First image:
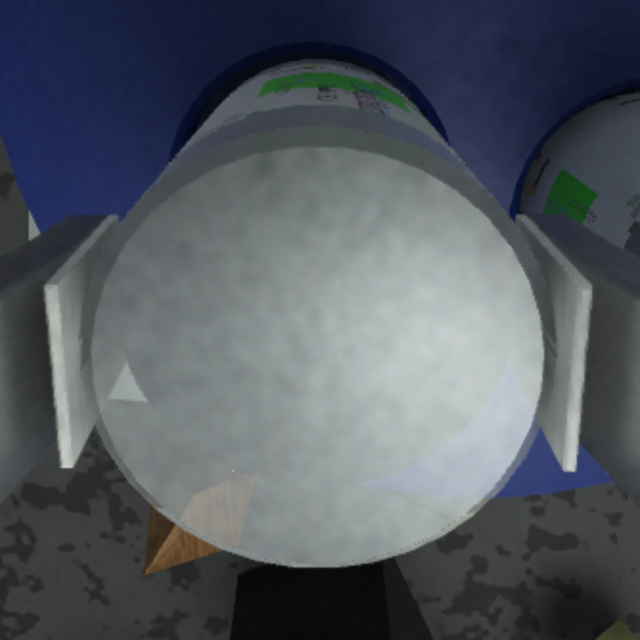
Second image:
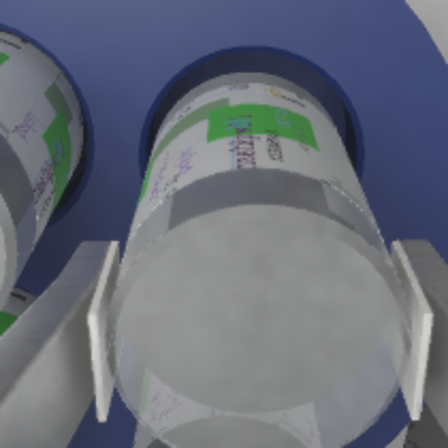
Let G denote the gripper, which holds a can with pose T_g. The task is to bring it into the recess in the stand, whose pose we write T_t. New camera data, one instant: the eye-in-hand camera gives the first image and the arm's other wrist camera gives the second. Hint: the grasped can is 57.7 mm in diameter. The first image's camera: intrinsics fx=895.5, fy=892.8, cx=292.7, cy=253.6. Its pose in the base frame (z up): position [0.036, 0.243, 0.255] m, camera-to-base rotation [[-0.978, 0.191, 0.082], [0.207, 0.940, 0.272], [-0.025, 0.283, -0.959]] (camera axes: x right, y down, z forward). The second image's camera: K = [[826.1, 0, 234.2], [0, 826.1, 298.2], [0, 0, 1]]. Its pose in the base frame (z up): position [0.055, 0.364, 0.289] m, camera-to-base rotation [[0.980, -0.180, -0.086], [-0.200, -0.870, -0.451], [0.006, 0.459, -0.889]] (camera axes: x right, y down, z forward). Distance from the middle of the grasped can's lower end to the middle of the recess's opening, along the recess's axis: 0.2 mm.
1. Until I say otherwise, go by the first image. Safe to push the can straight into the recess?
Yes. It's lined up and straight, so slide it straight in.
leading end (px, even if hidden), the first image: [316, 182]
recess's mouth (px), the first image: [310, 189]
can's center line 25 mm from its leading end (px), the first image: [316, 207]
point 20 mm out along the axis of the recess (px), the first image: [310, 209]
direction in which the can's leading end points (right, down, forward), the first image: [0.02, -0.28, 0.96]
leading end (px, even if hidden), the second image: [247, 166]
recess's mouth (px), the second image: [251, 161]
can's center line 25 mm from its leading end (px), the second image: [249, 195]
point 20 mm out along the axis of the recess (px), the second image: [253, 183]
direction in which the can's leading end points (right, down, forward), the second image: [-0.01, -0.46, 0.89]
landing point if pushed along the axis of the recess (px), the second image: [247, 166]
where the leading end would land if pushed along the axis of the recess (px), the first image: [316, 182]
